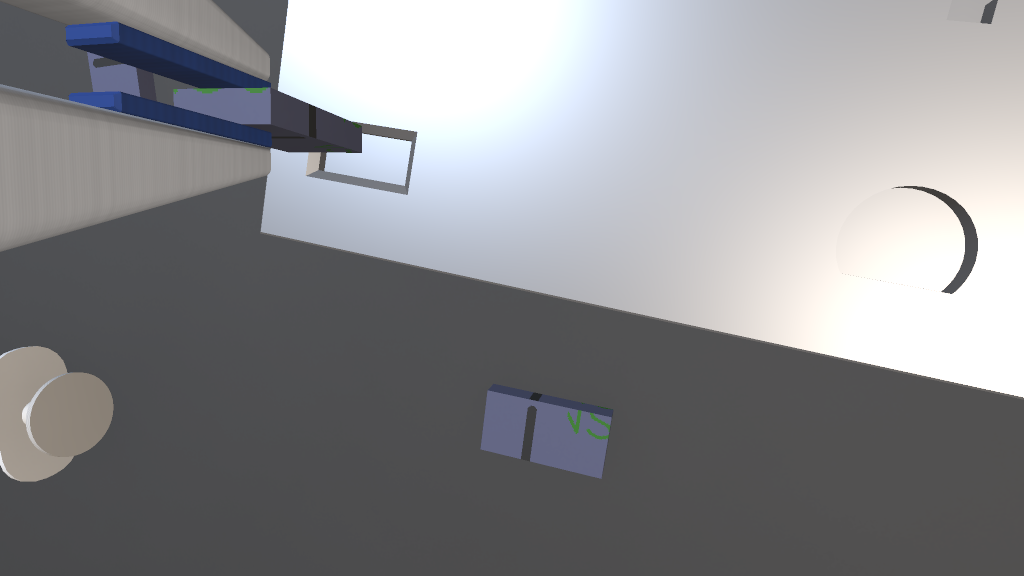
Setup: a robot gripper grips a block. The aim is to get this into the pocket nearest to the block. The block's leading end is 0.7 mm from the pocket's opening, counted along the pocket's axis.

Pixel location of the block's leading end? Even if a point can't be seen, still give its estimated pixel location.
(324, 139)
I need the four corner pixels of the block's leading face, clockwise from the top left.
(288, 126), (362, 125), (362, 152), (288, 152)
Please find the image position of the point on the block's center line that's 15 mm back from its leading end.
(280, 125)
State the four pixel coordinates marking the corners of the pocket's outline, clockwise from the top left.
(319, 124), (408, 139), (401, 185), (313, 169)
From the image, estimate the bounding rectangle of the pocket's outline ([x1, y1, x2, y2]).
[313, 124, 408, 185]
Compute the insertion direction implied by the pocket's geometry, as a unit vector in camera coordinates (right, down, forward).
[0.25, -0.09, 0.96]
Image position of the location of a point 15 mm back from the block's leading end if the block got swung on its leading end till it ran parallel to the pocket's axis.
(274, 124)
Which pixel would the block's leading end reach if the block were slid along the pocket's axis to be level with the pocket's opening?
(326, 139)
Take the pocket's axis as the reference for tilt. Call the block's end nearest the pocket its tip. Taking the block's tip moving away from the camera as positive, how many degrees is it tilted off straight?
4.3°
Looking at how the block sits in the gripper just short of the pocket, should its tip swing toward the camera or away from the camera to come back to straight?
Its tip should swing 4.3° toward the camera.
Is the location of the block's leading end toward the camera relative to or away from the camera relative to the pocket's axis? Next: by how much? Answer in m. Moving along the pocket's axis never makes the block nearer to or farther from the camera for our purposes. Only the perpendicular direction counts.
0.0076 m away
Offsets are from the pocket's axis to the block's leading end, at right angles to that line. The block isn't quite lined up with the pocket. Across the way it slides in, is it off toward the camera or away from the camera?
away
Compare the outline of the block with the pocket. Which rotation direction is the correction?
Clockwise
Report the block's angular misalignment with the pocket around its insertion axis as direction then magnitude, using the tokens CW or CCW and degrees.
CCW 8.8
